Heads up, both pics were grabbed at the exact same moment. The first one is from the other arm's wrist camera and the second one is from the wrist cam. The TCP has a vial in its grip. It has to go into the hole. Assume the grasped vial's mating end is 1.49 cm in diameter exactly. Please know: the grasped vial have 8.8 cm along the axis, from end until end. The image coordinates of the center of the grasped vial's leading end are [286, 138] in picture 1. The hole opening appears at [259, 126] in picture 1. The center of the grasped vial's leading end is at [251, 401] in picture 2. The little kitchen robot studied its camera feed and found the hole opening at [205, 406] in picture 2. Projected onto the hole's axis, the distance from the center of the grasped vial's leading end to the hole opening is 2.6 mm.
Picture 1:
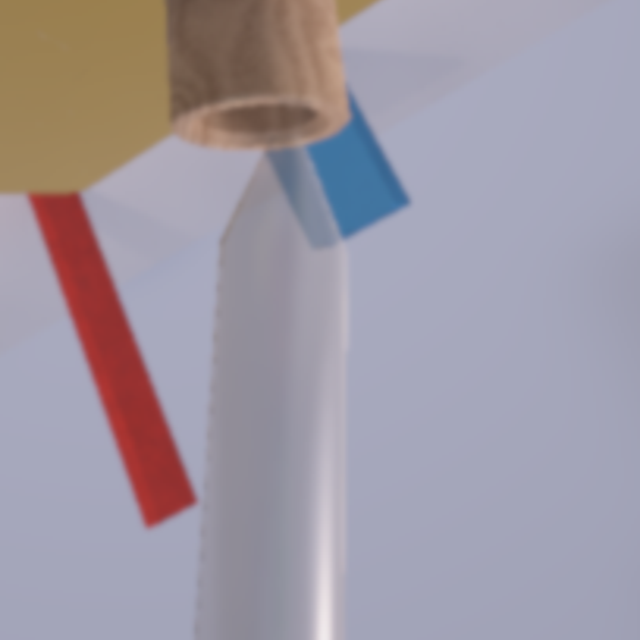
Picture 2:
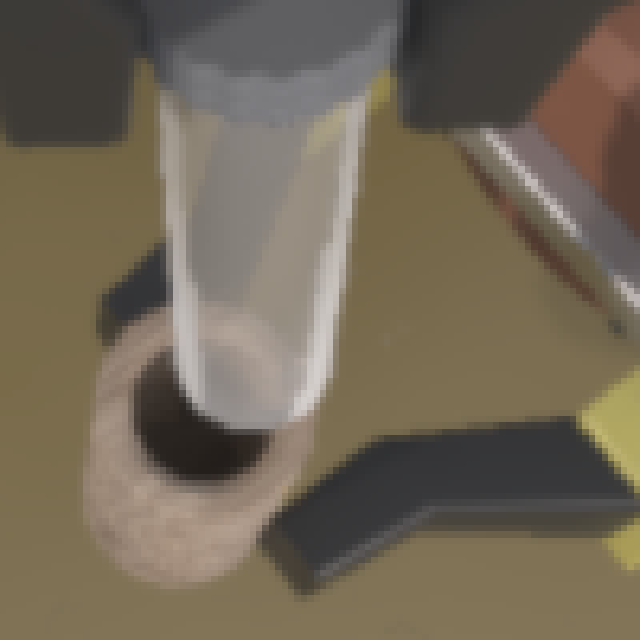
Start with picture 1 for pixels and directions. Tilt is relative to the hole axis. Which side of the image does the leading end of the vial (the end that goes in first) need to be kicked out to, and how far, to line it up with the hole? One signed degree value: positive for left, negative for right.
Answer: 7°
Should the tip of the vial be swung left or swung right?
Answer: It should be swung left.
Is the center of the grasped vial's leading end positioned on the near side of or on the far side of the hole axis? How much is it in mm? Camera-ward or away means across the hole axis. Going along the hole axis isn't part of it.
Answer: 3.1 mm to the near side
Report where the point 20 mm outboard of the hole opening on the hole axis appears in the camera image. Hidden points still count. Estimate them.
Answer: [273, 288]
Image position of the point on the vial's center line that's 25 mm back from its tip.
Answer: [278, 352]
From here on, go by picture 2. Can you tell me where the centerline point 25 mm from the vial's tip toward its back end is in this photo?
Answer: [254, 312]
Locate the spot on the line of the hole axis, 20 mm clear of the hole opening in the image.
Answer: [222, 357]
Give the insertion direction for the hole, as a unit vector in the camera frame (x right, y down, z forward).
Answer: [0.01, 0.39, 0.92]
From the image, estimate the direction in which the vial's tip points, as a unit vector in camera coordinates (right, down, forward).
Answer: [0.10, 0.48, 0.87]
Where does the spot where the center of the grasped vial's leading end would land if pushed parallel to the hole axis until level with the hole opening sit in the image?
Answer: [248, 407]
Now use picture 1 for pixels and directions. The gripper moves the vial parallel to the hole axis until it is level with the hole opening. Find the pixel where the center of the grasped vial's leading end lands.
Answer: [284, 117]
